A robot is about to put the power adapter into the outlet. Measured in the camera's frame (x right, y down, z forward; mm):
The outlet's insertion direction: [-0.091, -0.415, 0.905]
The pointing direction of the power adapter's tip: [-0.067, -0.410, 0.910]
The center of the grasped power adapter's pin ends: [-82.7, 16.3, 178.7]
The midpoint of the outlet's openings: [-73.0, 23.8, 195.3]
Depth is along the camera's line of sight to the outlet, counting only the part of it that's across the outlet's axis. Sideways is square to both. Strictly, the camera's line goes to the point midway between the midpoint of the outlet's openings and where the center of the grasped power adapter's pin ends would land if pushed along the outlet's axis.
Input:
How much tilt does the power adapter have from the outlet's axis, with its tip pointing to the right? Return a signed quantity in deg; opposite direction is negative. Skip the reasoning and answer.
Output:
1.4
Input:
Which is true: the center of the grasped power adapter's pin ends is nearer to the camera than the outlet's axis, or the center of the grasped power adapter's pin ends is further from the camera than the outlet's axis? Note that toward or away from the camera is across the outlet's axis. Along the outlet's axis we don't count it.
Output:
Nearer
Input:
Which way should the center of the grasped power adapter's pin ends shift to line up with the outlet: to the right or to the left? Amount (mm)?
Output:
16.5 mm right
